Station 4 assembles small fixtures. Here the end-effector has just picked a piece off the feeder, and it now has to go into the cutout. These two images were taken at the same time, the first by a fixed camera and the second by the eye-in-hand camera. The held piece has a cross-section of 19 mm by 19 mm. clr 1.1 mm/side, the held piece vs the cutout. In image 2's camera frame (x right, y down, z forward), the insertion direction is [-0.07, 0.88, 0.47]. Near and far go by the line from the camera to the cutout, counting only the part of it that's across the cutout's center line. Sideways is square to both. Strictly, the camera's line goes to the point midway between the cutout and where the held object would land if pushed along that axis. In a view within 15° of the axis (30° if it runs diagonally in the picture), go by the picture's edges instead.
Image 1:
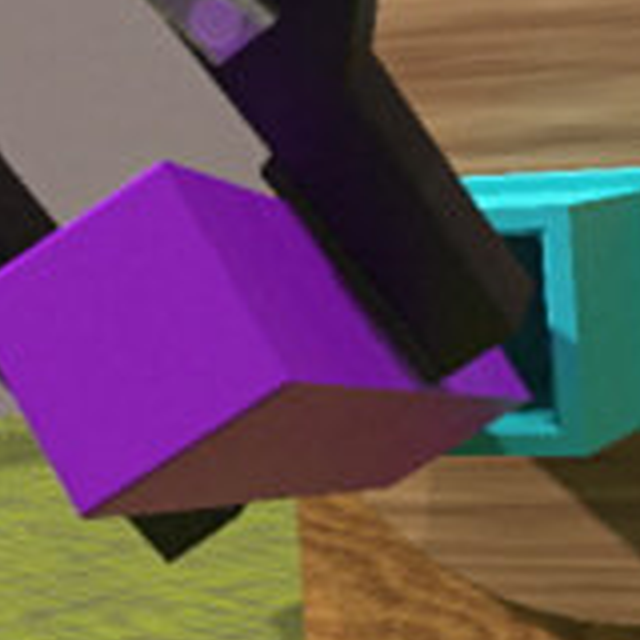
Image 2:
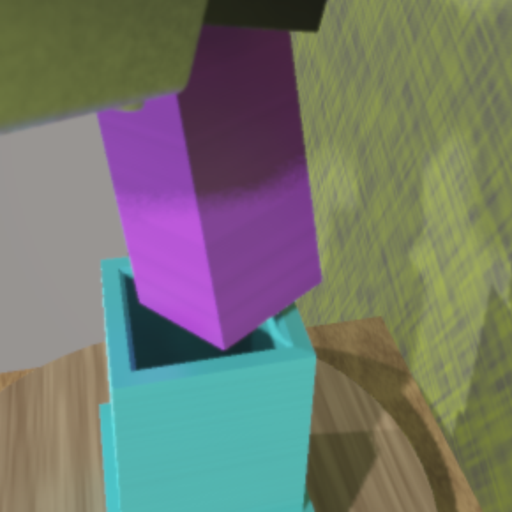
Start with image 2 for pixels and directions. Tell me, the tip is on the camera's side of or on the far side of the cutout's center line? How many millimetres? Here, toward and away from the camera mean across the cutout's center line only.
Camera's side, 2.8 mm

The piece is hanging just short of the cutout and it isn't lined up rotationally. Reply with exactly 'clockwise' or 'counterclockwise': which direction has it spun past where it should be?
counterclockwise

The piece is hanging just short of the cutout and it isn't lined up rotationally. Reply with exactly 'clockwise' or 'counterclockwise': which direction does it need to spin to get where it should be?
clockwise

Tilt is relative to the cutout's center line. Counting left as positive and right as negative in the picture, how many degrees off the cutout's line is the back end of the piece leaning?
10°

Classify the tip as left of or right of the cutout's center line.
Right

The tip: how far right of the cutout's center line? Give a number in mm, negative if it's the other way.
+4.4

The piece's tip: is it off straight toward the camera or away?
Toward, by 7°.

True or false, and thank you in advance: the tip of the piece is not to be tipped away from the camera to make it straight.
False
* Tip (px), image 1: (415, 371)
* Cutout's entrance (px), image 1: (456, 332)
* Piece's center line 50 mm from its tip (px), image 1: (298, 358)
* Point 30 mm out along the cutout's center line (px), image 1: (357, 364)
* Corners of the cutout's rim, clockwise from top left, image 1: (362, 242), (540, 235), (553, 426), (375, 426)
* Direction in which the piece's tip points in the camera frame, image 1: [0.34, 0.13, 0.93]
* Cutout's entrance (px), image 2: (201, 305)
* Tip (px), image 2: (231, 294)
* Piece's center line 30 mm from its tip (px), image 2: (197, 102)
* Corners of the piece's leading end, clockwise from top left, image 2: (140, 304), (236, 246), (322, 283), (224, 352)
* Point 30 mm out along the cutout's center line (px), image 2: (201, 130)
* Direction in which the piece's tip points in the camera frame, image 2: [0.11, 0.92, 0.37]
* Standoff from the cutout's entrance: 4.3 mm
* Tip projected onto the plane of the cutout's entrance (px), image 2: (230, 317)
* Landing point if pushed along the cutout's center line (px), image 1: (428, 366)
